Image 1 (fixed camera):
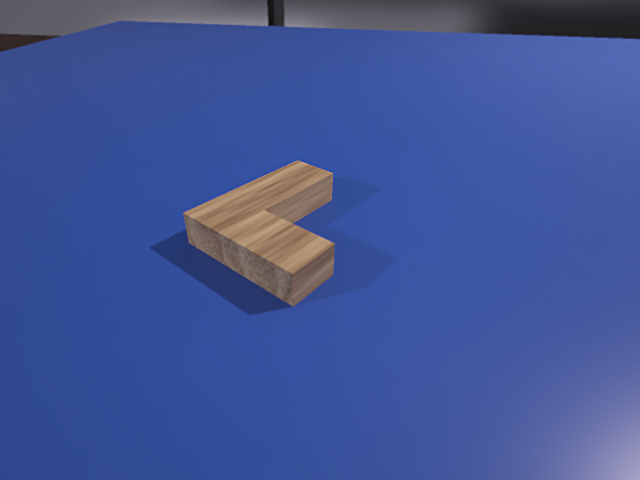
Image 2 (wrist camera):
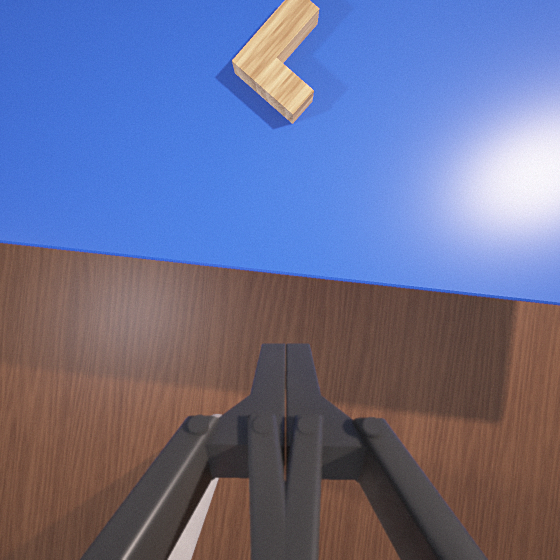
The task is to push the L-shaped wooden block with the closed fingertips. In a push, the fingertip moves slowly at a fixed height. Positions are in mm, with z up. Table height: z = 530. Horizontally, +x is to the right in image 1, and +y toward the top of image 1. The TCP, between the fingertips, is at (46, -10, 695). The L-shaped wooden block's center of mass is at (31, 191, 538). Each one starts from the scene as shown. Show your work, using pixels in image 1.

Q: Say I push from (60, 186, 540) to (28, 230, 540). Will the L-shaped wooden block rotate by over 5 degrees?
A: Center of mass: (269, 220)
Path: (334, 224) to (270, 178)
Looking along the push, its line passes 21 mm right of the center of mass.
Pushing on the right turns it counterclockwise.
Answer: Yes

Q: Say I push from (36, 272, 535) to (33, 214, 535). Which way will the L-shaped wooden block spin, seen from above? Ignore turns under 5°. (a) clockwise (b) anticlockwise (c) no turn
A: Center of mass: (269, 220)
Path: (290, 155) to (278, 200)
Looking along the push, its line passes 1 mm left of the center of mass.
The fingertip meets that side 54° from head-on, so it slides along it, and the force ends up left of the center of mass.
That turns it clockwise.
Answer: a

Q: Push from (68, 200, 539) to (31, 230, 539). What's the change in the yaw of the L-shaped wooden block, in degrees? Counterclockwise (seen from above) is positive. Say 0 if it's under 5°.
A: Center of mass: (269, 220)
Path: (348, 210) to (276, 180)
Looking along the push, its line passes 30 mm right of the center of mass.
Pushing on the right turns it counterclockwise.
Answer: 36
